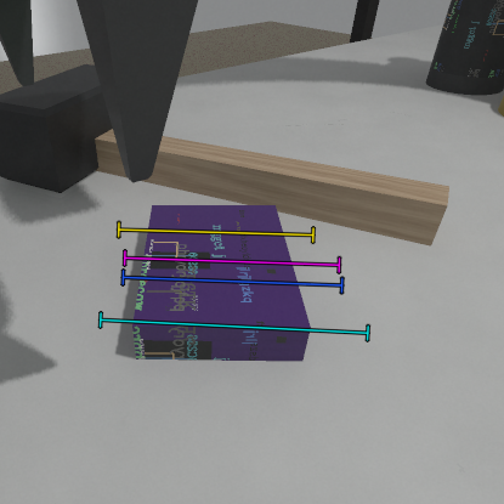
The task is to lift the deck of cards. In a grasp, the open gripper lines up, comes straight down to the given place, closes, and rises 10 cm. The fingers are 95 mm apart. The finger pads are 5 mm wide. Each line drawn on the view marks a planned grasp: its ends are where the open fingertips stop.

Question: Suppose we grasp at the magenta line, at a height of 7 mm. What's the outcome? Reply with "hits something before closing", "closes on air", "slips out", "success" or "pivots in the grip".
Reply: success
